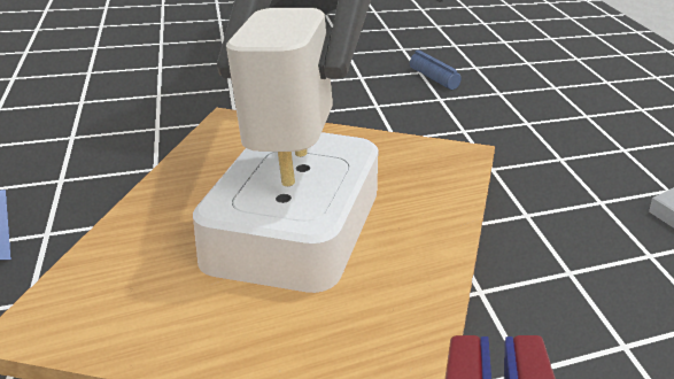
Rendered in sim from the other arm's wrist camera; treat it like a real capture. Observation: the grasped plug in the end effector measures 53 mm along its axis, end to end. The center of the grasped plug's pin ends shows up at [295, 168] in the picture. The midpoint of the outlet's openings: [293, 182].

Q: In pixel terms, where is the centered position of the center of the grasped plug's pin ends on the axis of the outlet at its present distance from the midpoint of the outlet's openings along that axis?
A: [293, 170]
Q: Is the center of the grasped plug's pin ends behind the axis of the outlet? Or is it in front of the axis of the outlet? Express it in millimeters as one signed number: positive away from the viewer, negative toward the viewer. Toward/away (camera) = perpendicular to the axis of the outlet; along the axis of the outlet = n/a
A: 0.8
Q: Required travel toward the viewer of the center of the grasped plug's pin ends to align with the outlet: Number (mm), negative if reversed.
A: 0.8
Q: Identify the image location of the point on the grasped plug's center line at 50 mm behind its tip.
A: [278, 33]
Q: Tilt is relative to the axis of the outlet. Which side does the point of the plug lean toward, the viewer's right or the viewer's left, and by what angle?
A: The viewer's right, 5°
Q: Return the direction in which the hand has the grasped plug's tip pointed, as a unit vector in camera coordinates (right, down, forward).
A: [0.01, 0.92, 0.40]
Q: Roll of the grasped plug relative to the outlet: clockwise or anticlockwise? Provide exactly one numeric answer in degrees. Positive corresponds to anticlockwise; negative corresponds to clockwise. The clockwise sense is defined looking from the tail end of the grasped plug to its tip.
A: 7
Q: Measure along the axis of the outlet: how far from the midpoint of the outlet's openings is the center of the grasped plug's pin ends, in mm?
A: 5.2 mm
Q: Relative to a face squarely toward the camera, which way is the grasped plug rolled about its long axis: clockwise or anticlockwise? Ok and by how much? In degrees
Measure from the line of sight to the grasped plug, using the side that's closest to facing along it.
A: Clockwise, 17 deg
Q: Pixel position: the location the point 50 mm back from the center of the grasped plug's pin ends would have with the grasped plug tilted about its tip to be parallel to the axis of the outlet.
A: [291, 34]
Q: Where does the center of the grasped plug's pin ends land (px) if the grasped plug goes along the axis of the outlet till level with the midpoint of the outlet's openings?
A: [295, 181]
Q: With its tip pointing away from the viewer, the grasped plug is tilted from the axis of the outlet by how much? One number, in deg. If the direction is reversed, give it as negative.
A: -2
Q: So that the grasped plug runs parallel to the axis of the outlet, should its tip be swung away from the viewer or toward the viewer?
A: Away
